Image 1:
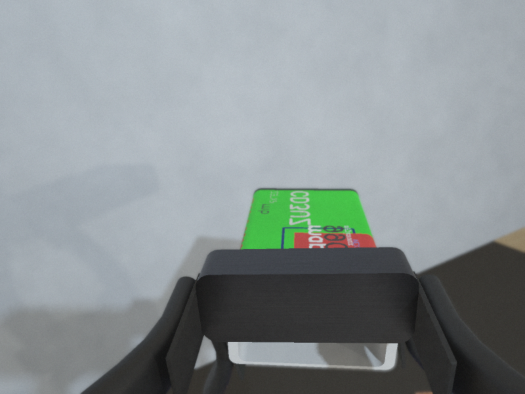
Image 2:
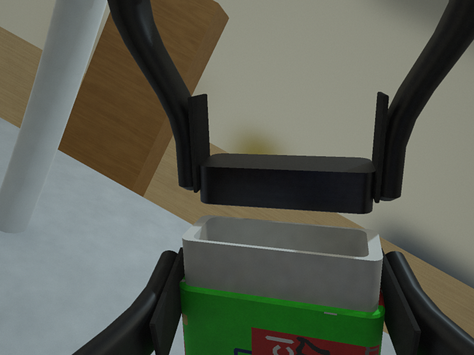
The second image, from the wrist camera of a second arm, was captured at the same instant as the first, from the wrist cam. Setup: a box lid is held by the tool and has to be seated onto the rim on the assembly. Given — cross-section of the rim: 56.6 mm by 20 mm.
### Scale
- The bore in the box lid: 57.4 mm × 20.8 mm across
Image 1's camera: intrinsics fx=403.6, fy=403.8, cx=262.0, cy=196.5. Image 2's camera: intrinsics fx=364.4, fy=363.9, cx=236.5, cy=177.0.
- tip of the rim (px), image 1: [311, 344]
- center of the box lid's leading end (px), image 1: [304, 280]
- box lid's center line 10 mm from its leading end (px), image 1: [304, 300]
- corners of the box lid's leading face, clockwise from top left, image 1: [204, 249], [407, 246], [401, 311], [212, 311]
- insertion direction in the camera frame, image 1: [0.08, -0.40, 0.91]
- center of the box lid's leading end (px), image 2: [284, 198]
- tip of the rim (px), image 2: [279, 234]
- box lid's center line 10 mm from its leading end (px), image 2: [284, 172]
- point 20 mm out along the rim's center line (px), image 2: [280, 170]
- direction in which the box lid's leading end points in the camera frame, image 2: [0.02, 0.96, 0.27]
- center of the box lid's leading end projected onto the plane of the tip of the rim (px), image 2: [284, 203]
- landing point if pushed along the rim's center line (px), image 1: [303, 277]
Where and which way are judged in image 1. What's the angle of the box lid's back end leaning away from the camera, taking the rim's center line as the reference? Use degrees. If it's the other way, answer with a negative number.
-1
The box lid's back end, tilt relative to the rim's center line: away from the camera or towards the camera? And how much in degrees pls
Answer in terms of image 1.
1° towards
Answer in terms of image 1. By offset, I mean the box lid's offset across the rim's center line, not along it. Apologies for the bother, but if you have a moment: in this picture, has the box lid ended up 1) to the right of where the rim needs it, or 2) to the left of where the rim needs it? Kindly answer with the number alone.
2
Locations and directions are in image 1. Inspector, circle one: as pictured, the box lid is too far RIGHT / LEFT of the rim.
Left
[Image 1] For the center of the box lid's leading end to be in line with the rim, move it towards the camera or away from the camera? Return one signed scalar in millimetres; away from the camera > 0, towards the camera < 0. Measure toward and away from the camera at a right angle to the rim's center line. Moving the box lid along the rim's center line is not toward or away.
27.1
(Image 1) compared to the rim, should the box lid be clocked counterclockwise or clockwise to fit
clockwise
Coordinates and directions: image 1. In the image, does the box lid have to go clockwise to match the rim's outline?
Yes.
